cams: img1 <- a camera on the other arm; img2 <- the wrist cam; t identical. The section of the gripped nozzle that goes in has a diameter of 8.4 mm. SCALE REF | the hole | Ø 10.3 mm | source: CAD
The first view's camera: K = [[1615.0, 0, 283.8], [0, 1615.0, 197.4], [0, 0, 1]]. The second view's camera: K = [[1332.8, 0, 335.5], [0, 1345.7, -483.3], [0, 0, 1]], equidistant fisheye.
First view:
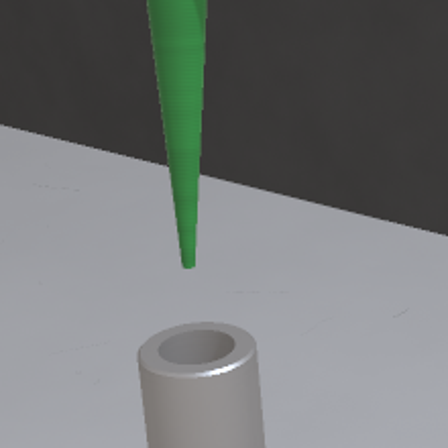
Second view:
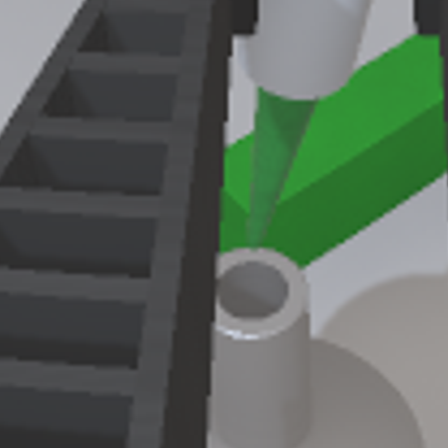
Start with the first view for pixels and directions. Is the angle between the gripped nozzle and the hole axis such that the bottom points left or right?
Left
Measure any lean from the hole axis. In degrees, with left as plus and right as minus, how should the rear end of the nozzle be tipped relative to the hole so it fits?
+3°
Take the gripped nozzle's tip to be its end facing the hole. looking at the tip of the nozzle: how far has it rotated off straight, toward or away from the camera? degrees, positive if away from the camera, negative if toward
-9°
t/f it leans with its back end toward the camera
false
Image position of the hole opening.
[196, 346]
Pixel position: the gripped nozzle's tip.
[188, 266]
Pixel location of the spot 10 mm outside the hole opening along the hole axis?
[189, 278]
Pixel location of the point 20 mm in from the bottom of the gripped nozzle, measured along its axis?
[181, 115]
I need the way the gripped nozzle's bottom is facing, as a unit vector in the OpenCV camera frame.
[0.03, 0.98, 0.21]
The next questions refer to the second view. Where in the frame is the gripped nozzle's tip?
[253, 245]
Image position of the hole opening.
[251, 290]
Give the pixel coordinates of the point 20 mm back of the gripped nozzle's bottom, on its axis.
[272, 160]
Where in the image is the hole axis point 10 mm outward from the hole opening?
[248, 252]
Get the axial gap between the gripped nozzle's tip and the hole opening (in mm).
11.3
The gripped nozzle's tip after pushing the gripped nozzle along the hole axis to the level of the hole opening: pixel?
[256, 289]
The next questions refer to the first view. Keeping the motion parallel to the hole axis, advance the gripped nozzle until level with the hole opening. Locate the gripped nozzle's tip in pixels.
[196, 344]
